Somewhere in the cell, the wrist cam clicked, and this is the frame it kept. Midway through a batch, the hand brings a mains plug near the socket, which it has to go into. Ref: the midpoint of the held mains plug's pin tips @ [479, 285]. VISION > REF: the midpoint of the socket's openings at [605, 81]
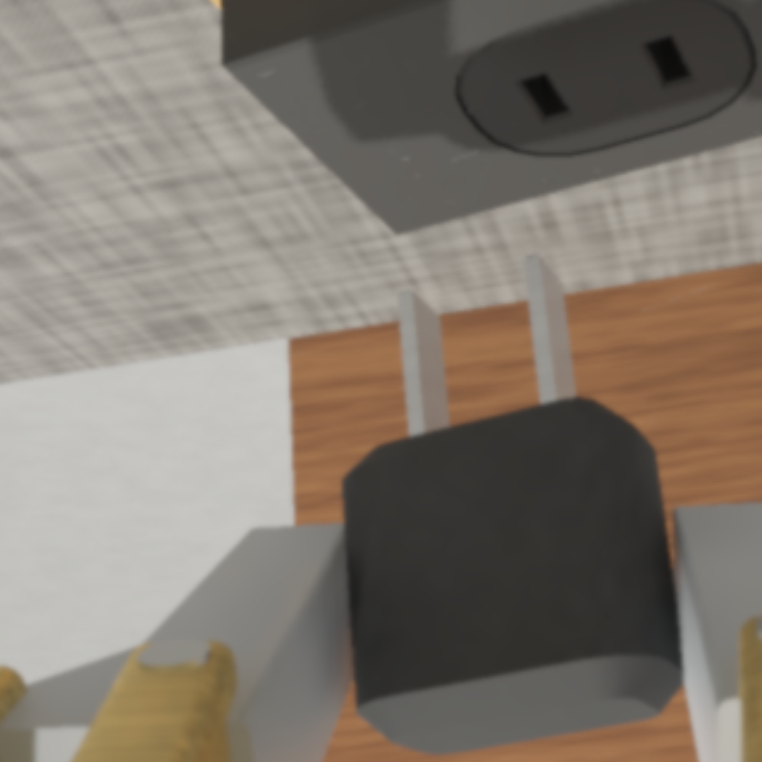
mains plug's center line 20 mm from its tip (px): [500, 483]
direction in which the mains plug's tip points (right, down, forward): [-0.10, -0.94, 0.34]
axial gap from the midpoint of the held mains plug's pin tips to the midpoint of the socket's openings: 20 mm
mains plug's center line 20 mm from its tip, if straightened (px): [495, 485]
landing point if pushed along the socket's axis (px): [465, 101]
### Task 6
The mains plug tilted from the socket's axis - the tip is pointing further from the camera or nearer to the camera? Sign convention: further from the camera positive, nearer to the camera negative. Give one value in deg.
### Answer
2
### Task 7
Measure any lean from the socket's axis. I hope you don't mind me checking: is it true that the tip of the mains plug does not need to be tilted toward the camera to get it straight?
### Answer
No
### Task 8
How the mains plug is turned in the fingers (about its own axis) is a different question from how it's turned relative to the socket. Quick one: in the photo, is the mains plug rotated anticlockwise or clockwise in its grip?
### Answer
It's rotated anticlockwise in its grip.
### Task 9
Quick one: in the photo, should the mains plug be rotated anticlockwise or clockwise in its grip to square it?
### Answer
It should be rotated clockwise in its grip.
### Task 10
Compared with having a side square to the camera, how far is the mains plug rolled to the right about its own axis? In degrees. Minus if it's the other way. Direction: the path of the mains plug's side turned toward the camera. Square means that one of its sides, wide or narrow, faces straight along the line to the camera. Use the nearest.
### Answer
-20
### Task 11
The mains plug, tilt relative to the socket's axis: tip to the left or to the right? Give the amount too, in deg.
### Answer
1 degree left
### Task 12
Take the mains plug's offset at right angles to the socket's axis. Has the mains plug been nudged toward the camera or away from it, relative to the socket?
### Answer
Away from it
